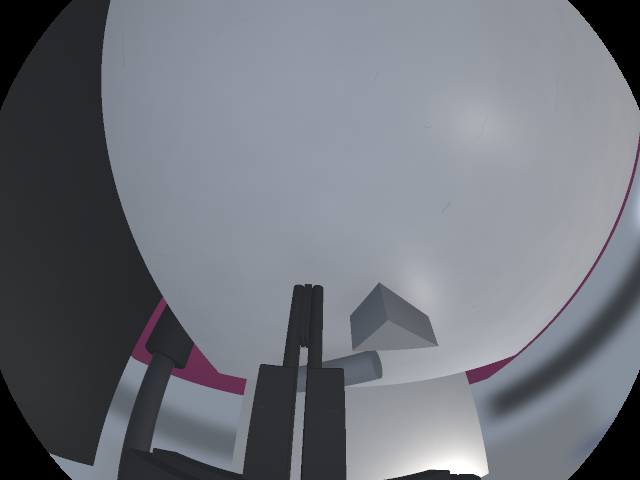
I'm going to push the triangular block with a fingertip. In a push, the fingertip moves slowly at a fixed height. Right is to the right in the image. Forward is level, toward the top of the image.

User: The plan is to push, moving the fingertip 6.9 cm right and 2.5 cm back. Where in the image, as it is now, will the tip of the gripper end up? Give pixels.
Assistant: (394, 310)

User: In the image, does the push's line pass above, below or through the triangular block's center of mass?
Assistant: Above it

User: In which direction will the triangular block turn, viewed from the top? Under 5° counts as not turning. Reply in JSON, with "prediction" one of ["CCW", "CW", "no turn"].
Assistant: {"prediction": "CW"}

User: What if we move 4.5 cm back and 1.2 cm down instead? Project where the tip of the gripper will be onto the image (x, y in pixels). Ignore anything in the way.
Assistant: (311, 313)

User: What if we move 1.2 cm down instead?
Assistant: (309, 278)
